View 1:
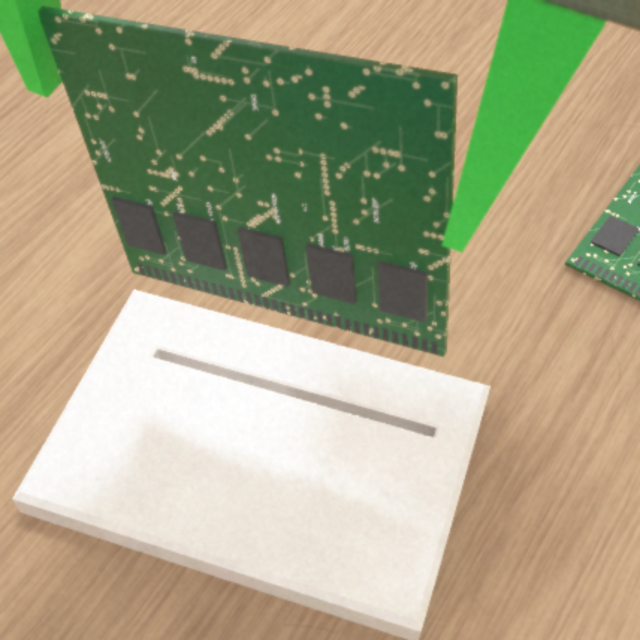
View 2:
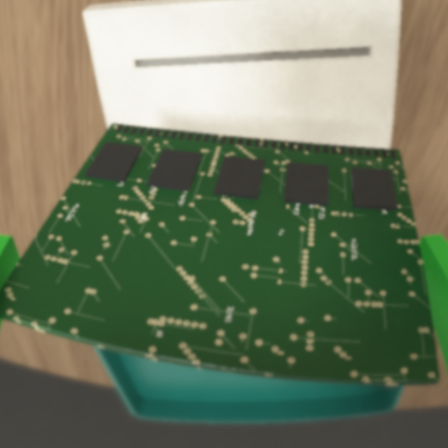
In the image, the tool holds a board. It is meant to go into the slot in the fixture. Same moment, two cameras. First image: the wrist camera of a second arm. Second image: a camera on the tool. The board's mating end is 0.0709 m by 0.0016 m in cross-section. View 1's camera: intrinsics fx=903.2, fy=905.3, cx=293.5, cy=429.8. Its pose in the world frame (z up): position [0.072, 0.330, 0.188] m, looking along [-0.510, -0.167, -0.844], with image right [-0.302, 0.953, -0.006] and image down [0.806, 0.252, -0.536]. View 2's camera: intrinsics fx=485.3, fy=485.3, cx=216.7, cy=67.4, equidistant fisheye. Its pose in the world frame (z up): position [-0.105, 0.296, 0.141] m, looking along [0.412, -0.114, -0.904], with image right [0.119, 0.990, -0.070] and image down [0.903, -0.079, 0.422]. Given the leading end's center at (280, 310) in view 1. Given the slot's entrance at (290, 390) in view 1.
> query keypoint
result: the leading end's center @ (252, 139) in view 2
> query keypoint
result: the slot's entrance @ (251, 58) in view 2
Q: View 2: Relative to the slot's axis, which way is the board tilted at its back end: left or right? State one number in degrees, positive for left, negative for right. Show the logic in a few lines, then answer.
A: Leading end at (252, 139)
50 mm back along its center line: (212, 310)
If it were straight, that would be at (248, 312)
The difference has a component of 35.9 px left
At about 6.35 px/mm, that's 35.9 / 6.35 = 5.7 mm
Its back end leans asin(5.7 / 50) = 7° that way, so its leading end points right
Answer: +7
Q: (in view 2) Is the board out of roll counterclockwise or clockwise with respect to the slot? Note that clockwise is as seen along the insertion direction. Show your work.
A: Across its leading end, its midline runs from (117, 125) to (393, 151)
Matched to the slot, that would run from (119, 135) to (395, 140)
So it's rolled about 5° clockwise
Answer: Clockwise
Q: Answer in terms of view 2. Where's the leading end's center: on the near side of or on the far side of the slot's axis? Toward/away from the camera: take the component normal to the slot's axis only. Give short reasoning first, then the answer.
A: View 2: leading end at (252, 139), slot at (251, 58)
View 1: leading end at (280, 310), slot at (290, 390)
Let g be the gap along the axis, d the offset away from view 2's camera, and s the offset to the right in view 2
s ≈ 0.4 mm
In view 2 it looks 19.4 mm out along the axis: 0.4 g + 0.91 d = 19.4
In view 1 it looks 16.4 mm out along the axis: 0.57 g - 0.75 d - 0.33 s = 16.4
Solving: g = 36.1 mm, d = 5.4 mm
Answer: Far side
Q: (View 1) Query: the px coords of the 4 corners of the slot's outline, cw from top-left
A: (157, 347), (436, 426), (433, 435), (152, 356)
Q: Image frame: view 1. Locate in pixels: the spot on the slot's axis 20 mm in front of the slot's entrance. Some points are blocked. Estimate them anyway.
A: (289, 338)
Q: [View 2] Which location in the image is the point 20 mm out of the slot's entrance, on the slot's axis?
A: (251, 89)
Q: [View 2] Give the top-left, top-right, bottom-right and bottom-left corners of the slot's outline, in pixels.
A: (134, 60), (370, 47), (369, 56), (136, 68)
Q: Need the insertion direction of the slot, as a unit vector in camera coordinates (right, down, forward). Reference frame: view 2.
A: [0.07, -0.42, 0.90]
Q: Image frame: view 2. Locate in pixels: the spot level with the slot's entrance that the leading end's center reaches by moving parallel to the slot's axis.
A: (253, 74)
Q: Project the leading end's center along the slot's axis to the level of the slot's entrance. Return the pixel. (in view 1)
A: (283, 407)
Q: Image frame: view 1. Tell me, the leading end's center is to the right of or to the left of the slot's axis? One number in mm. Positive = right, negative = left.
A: -1.9
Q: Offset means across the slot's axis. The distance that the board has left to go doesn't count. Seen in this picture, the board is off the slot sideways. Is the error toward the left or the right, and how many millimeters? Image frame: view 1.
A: Toward the left, 1.9 mm
